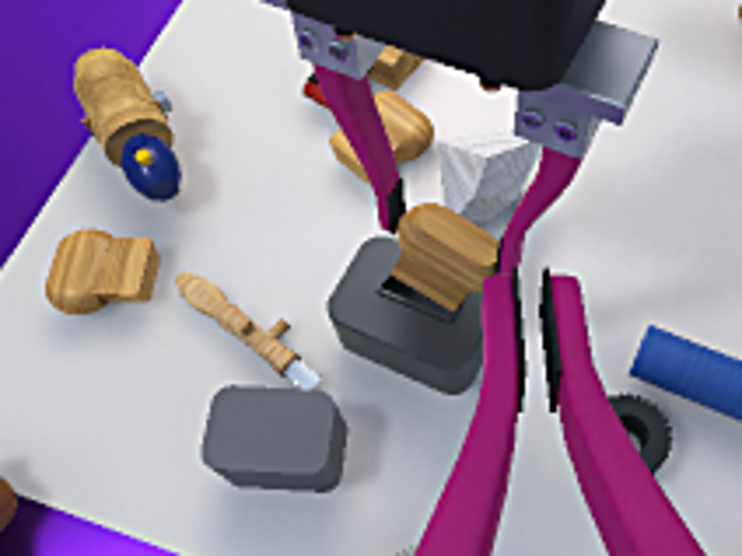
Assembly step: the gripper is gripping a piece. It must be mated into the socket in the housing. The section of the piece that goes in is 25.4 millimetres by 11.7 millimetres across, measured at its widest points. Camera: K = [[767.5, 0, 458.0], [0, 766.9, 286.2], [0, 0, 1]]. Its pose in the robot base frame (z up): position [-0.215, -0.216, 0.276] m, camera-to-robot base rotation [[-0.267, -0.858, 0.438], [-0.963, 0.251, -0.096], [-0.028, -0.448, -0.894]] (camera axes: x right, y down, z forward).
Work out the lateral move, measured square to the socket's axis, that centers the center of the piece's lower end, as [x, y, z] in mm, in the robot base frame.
[1.7, 2.2, 0.0]
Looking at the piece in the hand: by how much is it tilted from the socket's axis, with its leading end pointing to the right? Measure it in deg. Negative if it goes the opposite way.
-18.1
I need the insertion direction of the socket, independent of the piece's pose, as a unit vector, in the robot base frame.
[0.00, 0.00, -1.00]
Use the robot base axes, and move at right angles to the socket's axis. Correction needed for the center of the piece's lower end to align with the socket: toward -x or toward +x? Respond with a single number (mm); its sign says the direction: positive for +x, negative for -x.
2
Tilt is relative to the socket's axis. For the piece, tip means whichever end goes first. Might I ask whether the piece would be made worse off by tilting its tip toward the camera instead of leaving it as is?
No
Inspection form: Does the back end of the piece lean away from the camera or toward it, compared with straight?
The back end leans 6.0° toward the camera.
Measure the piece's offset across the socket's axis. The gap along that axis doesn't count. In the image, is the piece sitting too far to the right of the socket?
Yes
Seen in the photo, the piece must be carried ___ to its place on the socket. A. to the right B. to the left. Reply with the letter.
B
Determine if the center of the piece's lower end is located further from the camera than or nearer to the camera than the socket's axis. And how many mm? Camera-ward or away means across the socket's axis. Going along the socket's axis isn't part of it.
nearer, 1 mm
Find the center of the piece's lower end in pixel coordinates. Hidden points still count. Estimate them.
(428, 281)
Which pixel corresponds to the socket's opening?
(422, 286)
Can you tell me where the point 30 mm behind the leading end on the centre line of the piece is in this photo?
(453, 244)
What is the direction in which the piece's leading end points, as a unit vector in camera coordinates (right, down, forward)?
[-0.29, 0.38, 0.88]
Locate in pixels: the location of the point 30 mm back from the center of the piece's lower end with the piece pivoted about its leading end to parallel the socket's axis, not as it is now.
(422, 238)
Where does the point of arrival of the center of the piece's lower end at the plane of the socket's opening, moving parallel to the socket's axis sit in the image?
(429, 288)
